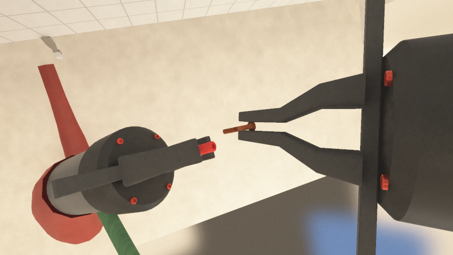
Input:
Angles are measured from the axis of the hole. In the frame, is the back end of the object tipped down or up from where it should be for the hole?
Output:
down

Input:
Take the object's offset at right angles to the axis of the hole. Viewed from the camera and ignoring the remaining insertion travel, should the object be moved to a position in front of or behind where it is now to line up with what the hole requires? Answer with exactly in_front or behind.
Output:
behind

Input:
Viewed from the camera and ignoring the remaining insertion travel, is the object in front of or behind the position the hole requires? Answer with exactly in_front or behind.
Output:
in_front

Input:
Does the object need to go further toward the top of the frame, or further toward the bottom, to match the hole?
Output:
Further toward the bottom
